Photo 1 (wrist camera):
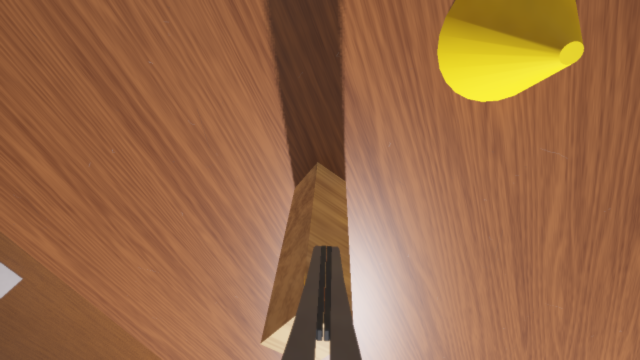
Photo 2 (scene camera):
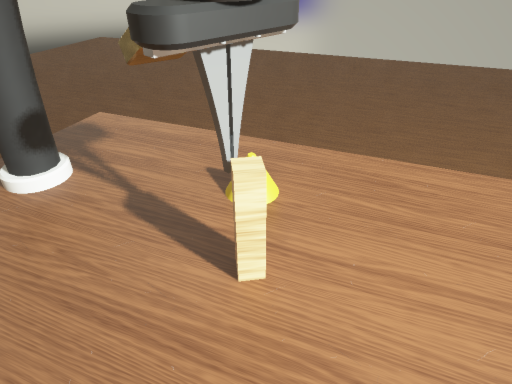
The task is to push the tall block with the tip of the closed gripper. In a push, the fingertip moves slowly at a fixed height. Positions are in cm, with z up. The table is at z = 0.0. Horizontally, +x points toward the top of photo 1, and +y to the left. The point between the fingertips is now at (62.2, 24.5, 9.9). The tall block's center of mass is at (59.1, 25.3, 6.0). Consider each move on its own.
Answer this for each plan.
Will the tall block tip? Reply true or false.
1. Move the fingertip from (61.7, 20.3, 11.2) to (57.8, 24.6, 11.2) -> true
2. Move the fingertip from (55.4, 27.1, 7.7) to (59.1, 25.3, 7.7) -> true
